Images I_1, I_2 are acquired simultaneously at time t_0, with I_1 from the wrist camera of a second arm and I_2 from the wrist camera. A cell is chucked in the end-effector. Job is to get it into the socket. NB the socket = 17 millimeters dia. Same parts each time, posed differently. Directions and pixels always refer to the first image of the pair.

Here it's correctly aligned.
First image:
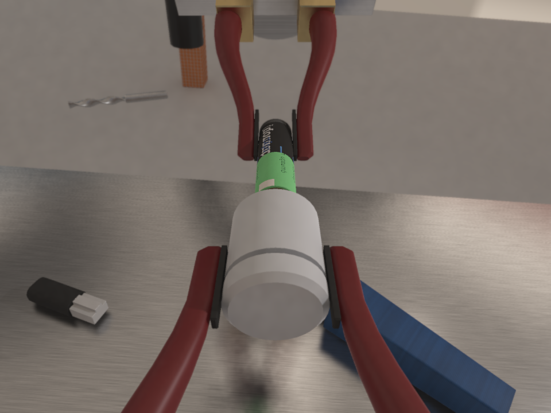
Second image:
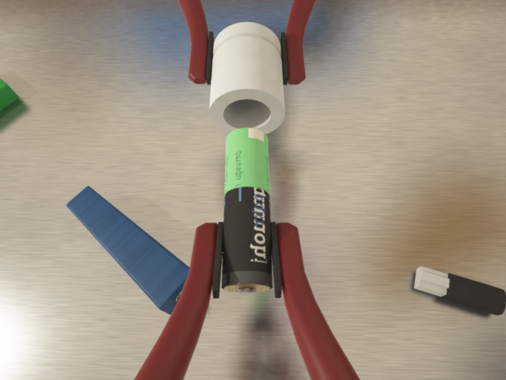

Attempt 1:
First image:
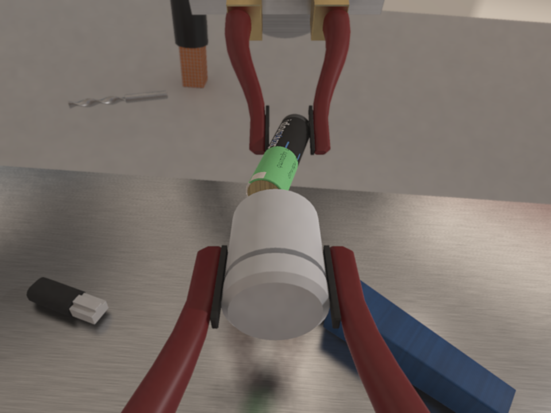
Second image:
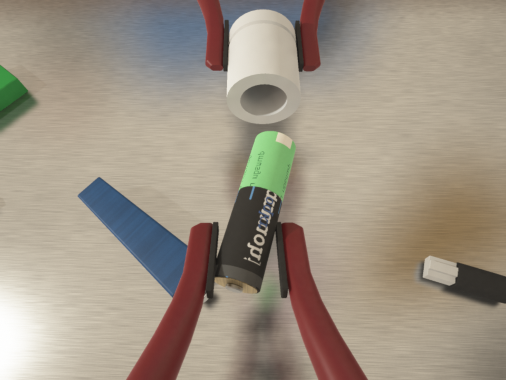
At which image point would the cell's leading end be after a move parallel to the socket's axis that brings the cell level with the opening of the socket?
(263, 227)
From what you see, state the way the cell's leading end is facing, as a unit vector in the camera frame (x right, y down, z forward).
[-0.26, 0.63, -0.73]

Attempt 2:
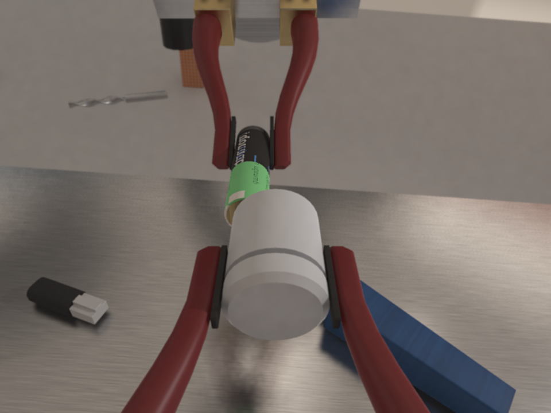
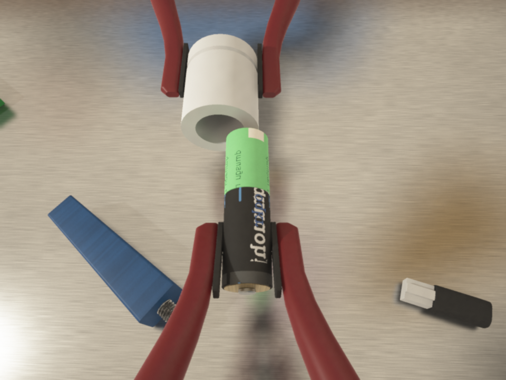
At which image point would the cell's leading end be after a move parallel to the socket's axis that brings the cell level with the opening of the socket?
(245, 223)
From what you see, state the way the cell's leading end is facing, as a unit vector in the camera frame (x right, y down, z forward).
[0.00, 0.62, -0.78]

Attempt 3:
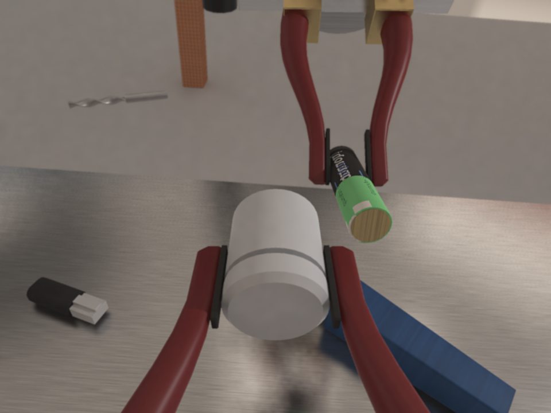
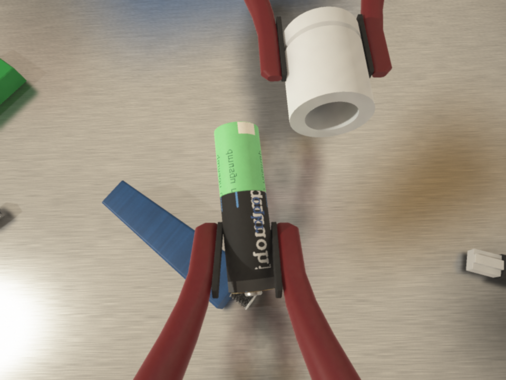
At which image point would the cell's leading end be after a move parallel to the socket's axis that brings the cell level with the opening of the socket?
(371, 229)
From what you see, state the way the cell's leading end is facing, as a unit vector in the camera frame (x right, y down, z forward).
[0.05, 0.52, -0.85]
